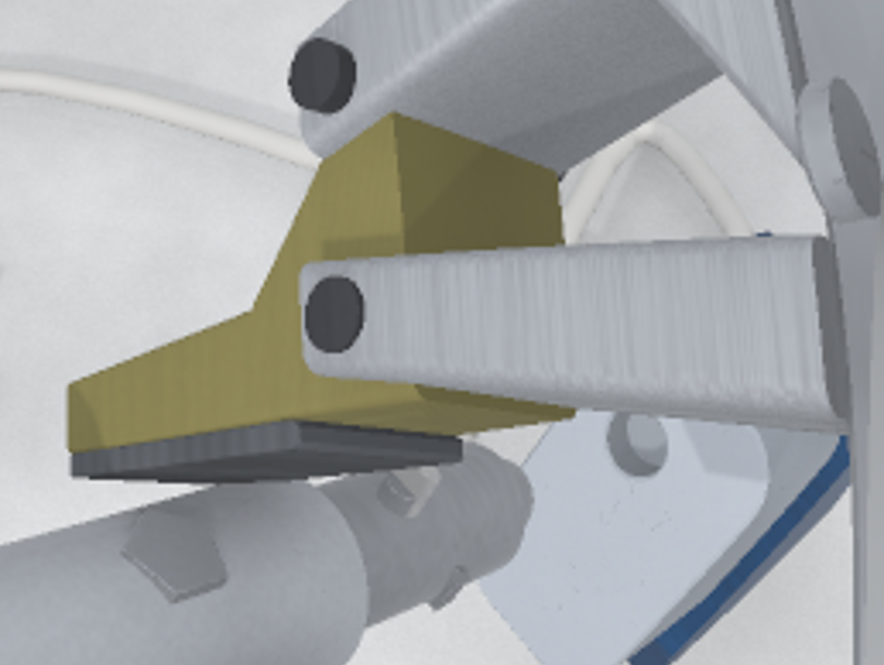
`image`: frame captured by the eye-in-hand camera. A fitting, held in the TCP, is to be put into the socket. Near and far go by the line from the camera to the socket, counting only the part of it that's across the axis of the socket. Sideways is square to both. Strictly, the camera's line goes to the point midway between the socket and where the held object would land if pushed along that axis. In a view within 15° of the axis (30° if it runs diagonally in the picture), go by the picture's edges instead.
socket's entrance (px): (635, 443)
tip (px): (503, 495)
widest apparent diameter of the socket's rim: 71 px
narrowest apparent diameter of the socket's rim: 58 px
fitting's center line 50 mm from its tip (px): (150, 625)
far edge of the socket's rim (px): (609, 456)
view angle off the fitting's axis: 37 degrees
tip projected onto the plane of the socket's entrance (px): (626, 434)
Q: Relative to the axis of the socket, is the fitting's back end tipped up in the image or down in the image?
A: up
